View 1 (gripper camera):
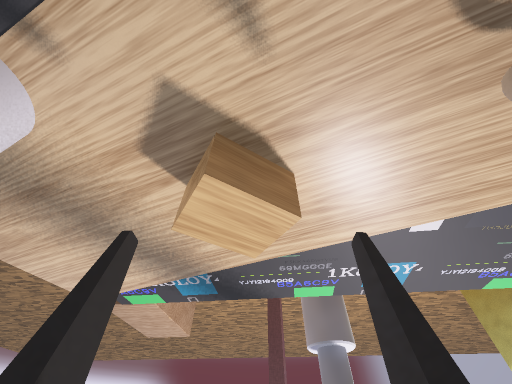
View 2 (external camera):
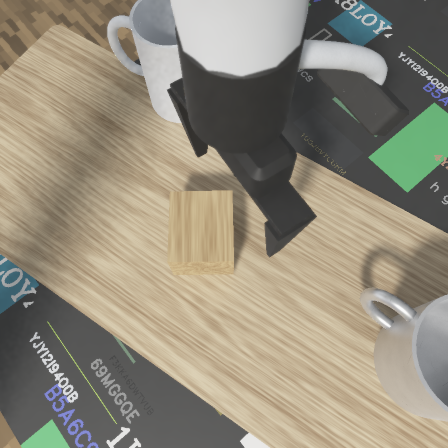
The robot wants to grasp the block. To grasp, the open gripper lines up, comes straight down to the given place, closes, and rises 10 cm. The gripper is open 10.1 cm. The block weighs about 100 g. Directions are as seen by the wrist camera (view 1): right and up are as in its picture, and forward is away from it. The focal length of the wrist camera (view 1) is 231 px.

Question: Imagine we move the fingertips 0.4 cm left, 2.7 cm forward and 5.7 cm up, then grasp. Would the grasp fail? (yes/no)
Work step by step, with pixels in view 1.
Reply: Open fingertips: (151, 127) and (326, 127)
Their height above the table: 1.8 cm
Way in: clear.
Between the pads: nothing. They close 0.8 cm to the side of it.
Answer: yes

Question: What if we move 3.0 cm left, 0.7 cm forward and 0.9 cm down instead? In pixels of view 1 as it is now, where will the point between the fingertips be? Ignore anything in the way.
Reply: (182, 252)

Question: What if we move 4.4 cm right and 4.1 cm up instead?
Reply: (339, 147)
